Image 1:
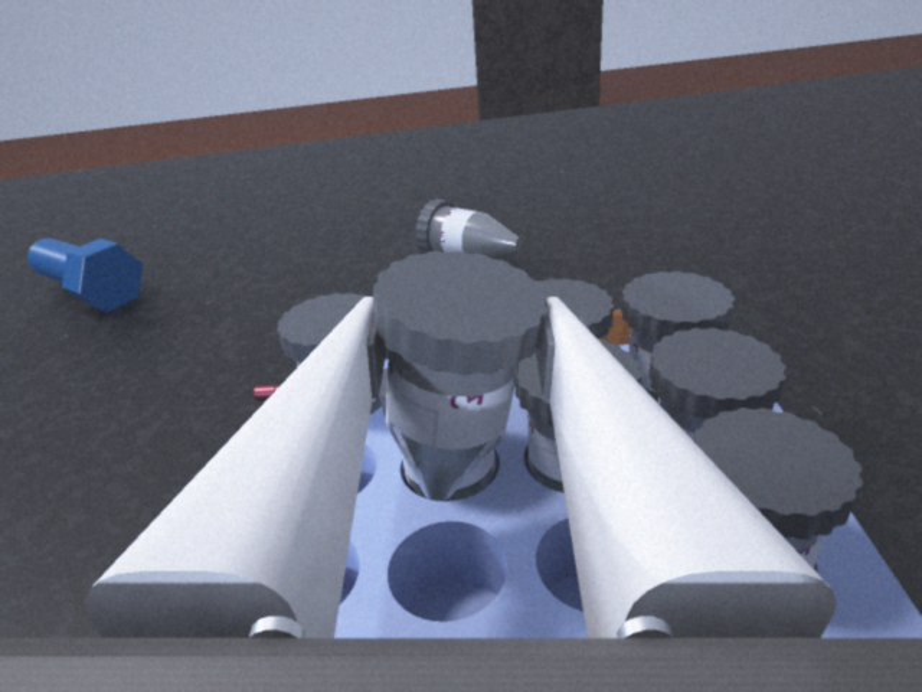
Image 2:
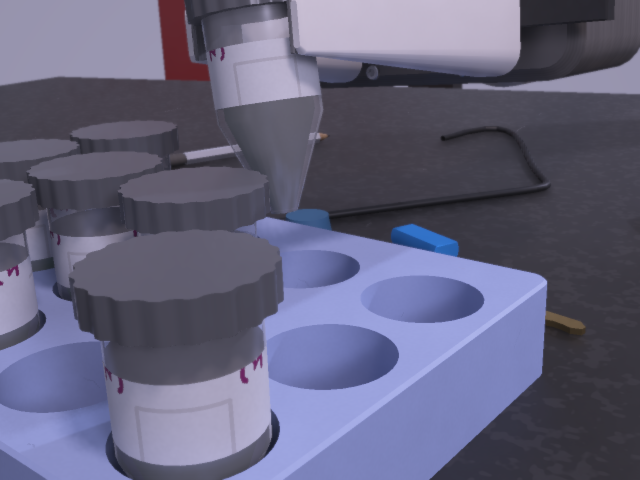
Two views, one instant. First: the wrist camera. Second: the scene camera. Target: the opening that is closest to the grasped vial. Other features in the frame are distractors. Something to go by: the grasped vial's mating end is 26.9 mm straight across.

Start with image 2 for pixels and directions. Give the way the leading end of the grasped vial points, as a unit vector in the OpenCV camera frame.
[0.14, 0.98, 0.15]
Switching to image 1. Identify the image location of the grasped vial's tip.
(437, 491)
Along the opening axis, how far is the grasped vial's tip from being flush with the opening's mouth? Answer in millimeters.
18 mm
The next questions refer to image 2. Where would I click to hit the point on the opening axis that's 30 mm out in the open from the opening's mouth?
(300, 160)
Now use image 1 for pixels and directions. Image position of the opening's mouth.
(446, 567)
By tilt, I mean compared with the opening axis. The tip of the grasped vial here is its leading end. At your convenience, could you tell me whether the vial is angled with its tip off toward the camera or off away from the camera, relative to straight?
Away
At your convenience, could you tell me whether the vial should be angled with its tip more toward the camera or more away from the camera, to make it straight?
Toward
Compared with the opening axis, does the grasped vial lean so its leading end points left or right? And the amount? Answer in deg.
10° left
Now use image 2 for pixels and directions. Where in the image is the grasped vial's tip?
(284, 211)
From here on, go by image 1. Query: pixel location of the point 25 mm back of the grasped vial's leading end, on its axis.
(446, 415)
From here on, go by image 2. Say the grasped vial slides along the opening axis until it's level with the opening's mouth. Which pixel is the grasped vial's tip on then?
(287, 277)
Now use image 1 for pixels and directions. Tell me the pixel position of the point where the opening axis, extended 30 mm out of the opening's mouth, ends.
(435, 480)
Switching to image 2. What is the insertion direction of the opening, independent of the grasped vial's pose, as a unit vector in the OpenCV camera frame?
[0.04, 0.95, 0.30]
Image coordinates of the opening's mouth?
(305, 267)
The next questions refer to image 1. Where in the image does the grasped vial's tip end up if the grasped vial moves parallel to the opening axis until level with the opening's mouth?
(444, 541)
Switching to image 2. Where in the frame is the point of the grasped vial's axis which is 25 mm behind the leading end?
(270, 114)
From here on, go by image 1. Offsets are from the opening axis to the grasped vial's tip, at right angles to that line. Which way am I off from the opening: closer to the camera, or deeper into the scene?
Deeper into the scene.
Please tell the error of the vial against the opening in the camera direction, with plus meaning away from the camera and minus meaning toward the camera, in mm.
+8 mm
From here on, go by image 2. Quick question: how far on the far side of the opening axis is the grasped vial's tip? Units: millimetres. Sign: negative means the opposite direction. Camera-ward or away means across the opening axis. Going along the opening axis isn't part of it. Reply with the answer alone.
-7
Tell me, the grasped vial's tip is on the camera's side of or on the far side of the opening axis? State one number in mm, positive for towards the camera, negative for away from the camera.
+7
